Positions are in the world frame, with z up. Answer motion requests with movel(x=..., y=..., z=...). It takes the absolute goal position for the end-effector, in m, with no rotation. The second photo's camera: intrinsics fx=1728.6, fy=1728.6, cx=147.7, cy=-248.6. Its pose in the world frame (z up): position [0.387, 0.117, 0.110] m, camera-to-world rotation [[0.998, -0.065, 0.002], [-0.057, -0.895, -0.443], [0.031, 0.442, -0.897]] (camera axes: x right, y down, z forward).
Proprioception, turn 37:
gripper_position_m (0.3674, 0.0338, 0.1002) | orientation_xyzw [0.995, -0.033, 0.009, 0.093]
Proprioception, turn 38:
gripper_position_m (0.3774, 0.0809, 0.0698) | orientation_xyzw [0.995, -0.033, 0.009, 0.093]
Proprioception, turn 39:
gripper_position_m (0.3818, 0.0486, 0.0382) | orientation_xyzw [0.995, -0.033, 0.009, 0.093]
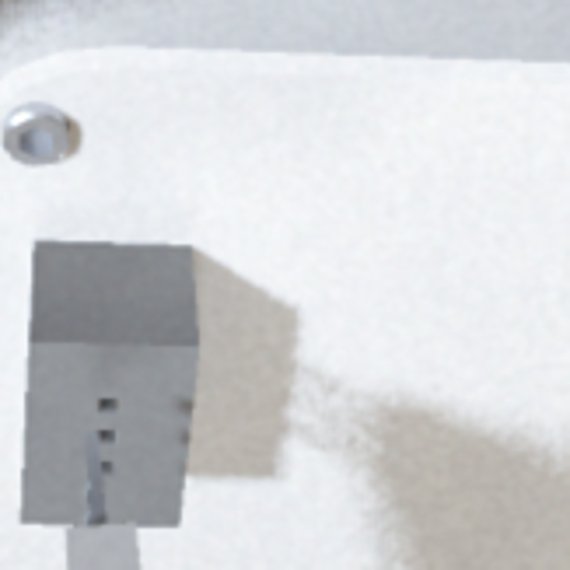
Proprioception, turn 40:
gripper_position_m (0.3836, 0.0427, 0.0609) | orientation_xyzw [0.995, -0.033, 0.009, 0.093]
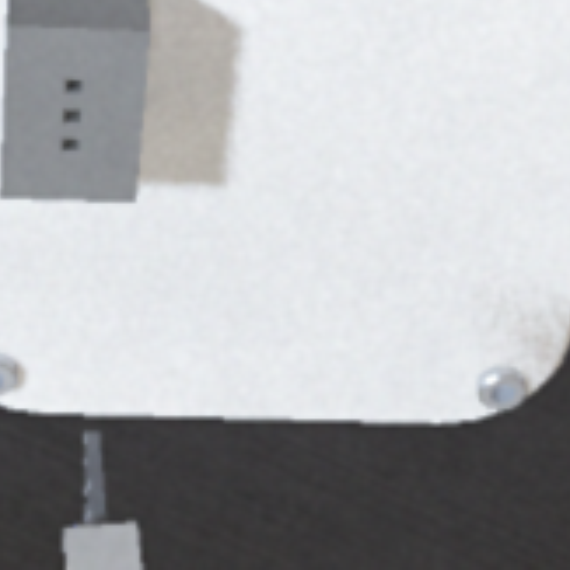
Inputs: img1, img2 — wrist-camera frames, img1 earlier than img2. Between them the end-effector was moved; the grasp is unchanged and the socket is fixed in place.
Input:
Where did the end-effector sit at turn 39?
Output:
(0.3818, 0.0486, 0.0382)

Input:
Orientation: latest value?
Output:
[0.995, -0.033, 0.009, 0.093]

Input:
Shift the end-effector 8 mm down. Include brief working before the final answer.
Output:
Now at (0.3836, 0.0427, 0.0609)
Move by (0.0000, 0.0000, -0.0080)
x: 0.3836 + 0.0000 = 0.3836
y: 0.0427 + 0.0000 = 0.0427
z: 0.0609 - 0.0080 = 0.0529
Final answer: movel(x=0.3836, y=0.0427, z=0.0529)
